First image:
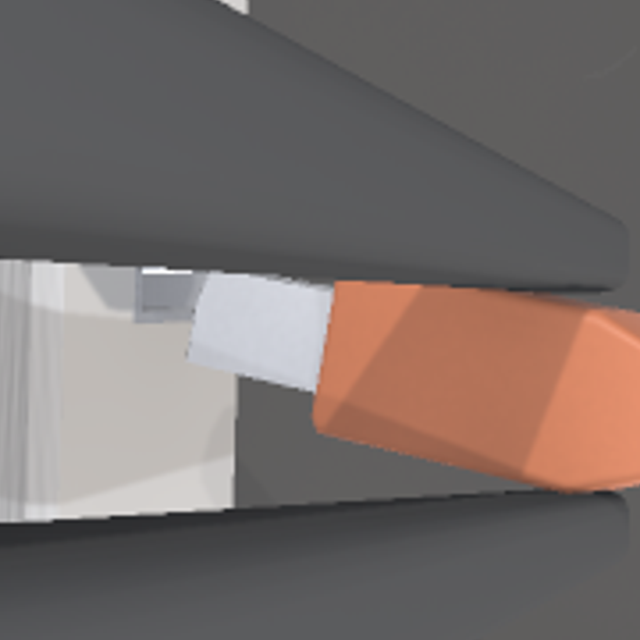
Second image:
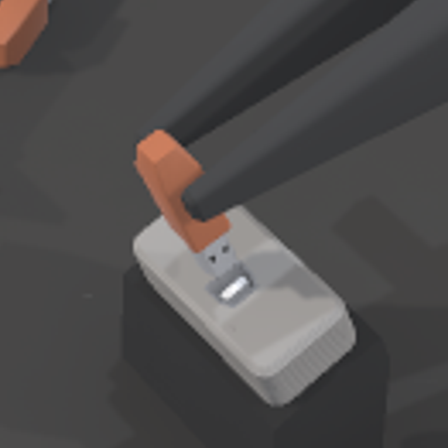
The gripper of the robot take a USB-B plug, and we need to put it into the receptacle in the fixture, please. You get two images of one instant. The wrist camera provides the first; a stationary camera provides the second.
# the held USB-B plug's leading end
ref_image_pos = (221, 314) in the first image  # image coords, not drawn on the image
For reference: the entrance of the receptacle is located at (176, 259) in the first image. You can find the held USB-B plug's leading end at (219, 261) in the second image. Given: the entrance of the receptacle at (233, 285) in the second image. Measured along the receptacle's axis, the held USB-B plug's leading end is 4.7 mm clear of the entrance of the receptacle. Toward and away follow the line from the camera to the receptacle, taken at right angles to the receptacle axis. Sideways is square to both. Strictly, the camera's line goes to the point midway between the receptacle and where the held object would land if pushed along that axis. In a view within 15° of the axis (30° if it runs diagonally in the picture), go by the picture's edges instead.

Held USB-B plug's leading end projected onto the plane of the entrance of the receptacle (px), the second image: (225, 274)
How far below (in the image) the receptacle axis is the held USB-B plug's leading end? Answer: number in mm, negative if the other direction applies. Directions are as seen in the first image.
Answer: 4
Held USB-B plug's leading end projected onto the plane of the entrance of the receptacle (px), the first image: (170, 310)
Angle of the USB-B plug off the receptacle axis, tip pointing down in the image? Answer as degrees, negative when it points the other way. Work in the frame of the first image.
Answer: -7
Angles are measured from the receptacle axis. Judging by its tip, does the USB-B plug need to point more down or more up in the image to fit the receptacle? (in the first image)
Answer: down
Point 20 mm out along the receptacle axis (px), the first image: (401, 273)
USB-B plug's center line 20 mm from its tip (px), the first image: (450, 366)
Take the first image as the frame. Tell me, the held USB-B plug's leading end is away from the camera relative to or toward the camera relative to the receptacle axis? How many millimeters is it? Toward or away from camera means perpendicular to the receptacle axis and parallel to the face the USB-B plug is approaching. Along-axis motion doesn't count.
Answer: 0 mm
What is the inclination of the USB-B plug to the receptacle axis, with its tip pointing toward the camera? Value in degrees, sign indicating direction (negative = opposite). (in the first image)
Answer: 1
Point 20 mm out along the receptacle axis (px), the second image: (210, 233)
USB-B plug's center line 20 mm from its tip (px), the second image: (188, 203)
